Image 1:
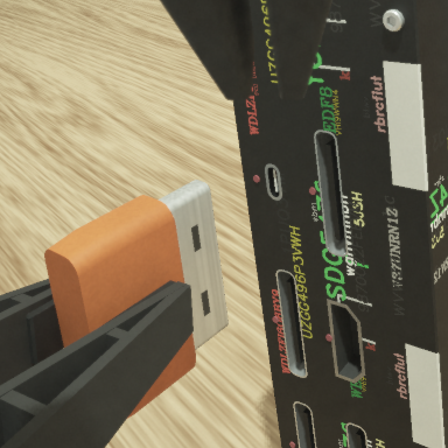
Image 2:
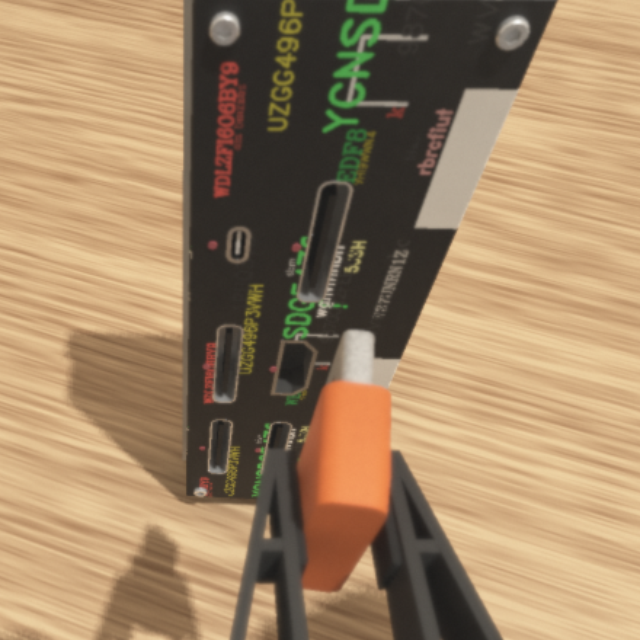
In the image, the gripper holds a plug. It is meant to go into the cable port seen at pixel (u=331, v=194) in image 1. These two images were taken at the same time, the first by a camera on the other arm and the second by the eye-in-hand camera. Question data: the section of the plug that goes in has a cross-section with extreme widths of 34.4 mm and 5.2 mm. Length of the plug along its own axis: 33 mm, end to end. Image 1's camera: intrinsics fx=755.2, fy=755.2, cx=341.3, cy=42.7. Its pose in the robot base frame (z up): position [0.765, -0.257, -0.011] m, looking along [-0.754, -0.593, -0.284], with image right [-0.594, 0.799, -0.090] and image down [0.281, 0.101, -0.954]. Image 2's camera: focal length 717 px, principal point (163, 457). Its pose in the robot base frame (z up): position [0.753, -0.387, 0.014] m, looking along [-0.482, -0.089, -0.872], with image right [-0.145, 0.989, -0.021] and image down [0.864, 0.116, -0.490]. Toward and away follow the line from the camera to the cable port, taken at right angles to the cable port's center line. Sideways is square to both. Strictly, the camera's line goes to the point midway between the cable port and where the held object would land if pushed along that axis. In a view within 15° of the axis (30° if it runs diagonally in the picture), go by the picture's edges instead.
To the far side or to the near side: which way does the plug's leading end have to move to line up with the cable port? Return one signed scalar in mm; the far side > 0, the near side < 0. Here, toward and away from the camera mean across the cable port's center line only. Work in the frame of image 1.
5.1
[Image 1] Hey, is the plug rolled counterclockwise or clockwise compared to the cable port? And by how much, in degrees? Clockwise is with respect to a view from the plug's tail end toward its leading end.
Clockwise, 1°
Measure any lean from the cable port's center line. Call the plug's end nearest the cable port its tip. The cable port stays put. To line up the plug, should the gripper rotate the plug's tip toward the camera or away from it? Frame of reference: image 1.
Rotate the tip 4° away from the camera.
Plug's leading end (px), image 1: (212, 254)
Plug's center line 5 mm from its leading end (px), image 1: (194, 266)
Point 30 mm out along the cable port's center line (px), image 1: (260, 253)
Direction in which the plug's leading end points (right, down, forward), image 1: [0.61, -0.27, 0.74]
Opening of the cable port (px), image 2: (322, 247)
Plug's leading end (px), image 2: (338, 390)
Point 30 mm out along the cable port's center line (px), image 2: (328, 354)
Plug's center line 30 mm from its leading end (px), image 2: (330, 538)
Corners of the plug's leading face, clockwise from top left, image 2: (344, 327), (376, 331), (333, 439), (308, 436)
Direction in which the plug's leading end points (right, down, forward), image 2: [0.16, -0.86, 0.48]
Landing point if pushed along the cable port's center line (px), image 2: (327, 219)
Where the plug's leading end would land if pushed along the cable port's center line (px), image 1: (327, 165)
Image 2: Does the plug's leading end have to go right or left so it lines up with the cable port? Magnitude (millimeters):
Left, 1.4 mm
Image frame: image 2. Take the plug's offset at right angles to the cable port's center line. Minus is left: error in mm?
1.4 mm
